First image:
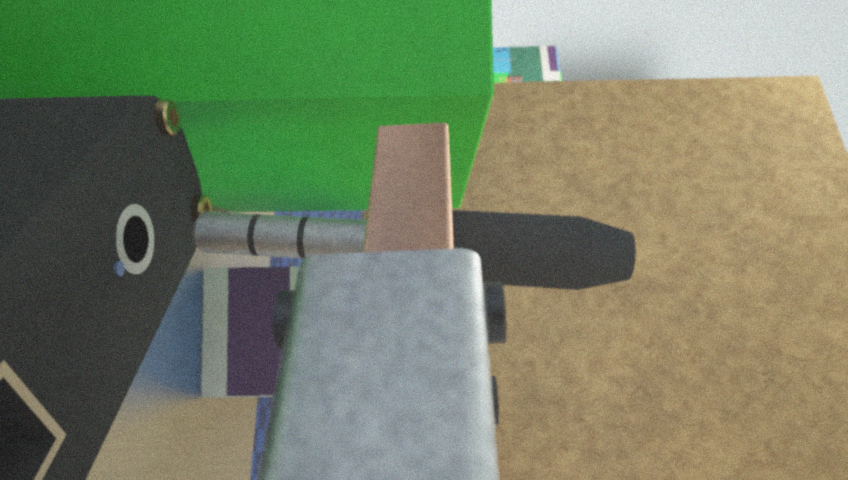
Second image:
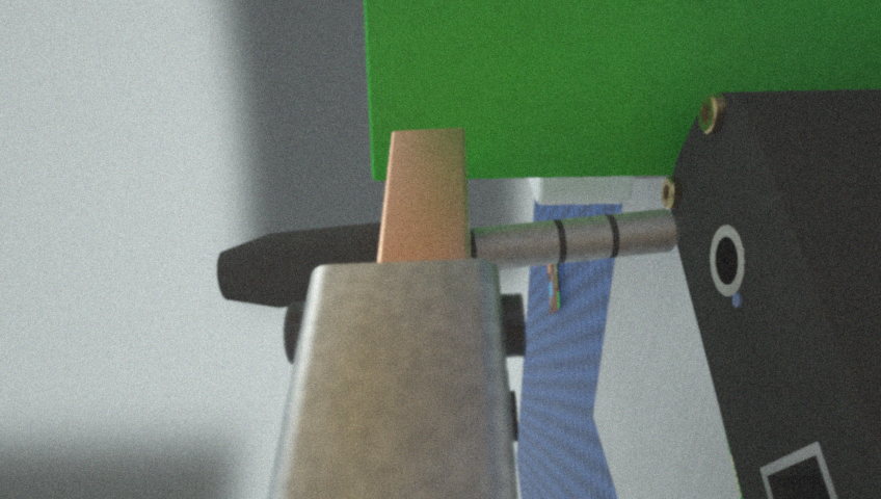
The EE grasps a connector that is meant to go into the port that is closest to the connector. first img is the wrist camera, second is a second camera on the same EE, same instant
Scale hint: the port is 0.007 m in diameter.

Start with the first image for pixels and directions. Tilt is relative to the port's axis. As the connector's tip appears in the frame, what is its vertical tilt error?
Tip tilted up
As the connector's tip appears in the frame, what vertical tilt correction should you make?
Tip tilted down
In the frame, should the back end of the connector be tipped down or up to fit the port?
up
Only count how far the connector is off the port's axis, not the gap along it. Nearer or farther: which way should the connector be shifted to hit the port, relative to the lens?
Nearer
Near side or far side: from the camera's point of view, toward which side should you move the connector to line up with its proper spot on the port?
Near side
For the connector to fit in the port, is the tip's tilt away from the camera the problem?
Yes
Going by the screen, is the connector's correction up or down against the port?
The correction is down on the screen.
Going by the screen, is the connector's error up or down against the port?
The error is up on the screen.
